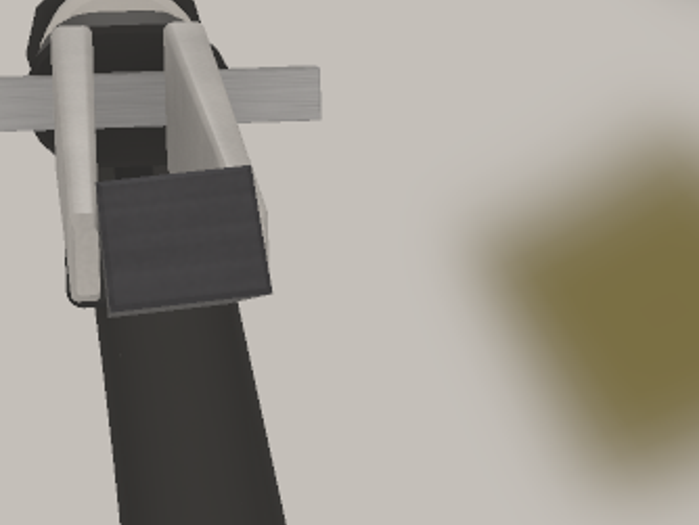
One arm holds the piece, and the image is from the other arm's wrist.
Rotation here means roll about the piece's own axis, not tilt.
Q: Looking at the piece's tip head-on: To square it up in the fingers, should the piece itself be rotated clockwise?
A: Yes
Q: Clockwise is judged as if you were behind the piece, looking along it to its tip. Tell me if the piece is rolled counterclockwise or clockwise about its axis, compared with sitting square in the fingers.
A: Clockwise
